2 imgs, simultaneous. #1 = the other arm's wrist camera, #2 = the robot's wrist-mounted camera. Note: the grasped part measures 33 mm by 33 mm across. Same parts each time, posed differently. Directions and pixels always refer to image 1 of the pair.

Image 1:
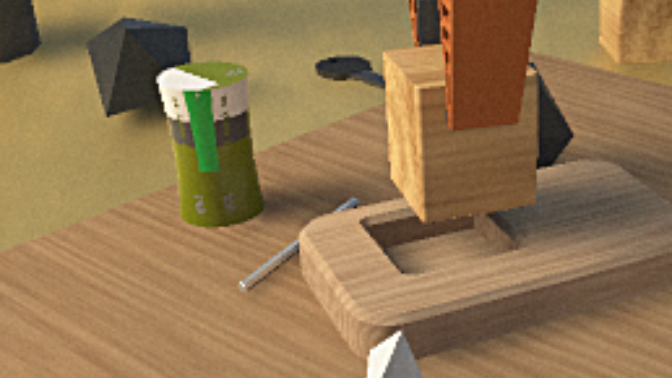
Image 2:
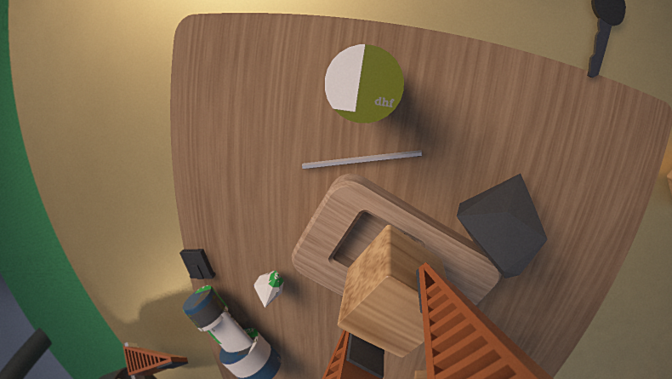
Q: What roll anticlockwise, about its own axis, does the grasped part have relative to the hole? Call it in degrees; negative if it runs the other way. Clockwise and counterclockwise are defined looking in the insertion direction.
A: -5
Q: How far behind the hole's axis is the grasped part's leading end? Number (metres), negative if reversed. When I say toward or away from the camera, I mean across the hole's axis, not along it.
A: 0.0074
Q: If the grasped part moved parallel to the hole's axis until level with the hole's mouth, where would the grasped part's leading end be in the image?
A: (463, 219)
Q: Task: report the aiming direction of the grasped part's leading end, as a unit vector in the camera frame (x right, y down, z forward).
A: [-0.02, 0.89, 0.45]
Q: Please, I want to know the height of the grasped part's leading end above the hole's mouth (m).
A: 0.0092 m

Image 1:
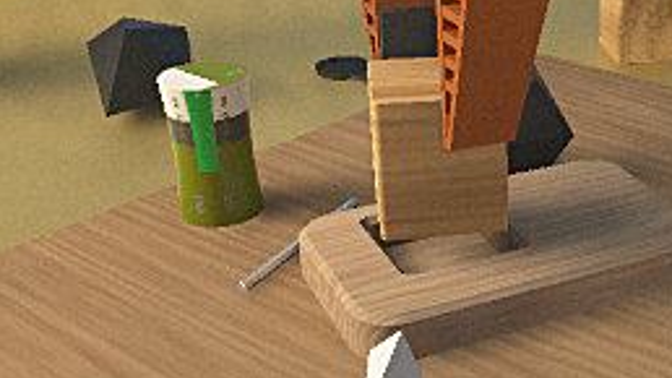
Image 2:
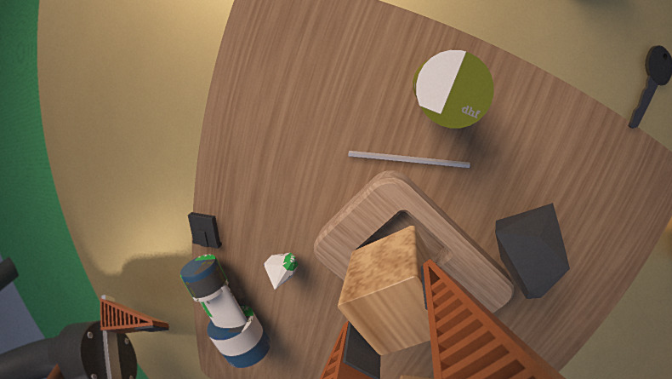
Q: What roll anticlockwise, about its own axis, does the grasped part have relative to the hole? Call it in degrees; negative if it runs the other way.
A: -17
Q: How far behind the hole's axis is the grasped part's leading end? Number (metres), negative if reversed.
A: -0.0024
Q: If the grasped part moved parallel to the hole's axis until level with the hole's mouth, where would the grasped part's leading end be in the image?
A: (440, 236)
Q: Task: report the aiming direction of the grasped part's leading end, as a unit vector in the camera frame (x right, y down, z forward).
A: [-0.02, 0.89, 0.46]
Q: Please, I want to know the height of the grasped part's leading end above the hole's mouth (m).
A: 0.0085 m

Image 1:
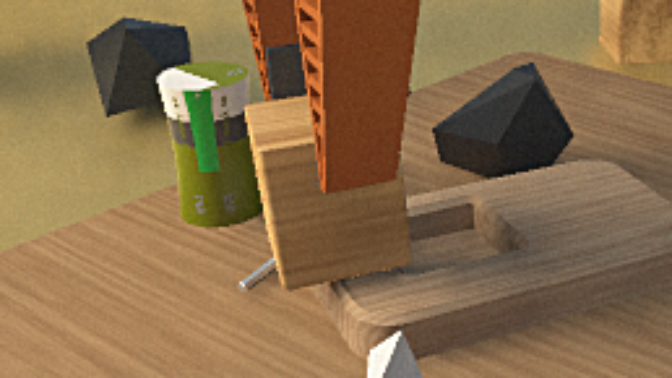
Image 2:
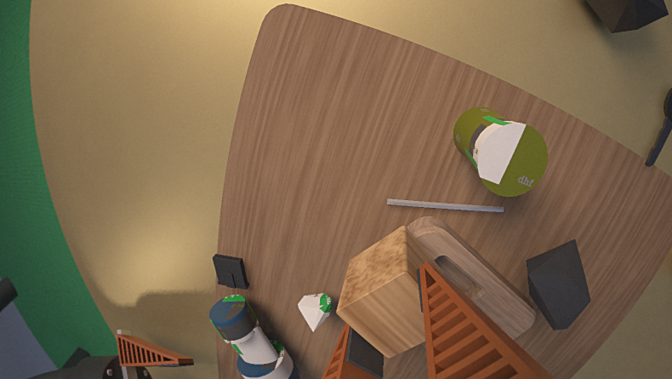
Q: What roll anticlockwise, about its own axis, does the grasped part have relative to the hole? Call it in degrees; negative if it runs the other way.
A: -8
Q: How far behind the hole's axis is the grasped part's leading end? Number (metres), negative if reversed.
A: -0.0112
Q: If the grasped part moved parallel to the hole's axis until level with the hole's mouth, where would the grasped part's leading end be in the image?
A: (340, 258)
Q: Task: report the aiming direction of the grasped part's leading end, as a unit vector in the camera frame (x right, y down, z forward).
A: [0.03, 0.89, 0.46]
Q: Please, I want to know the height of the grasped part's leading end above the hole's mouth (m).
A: 0.0028 m
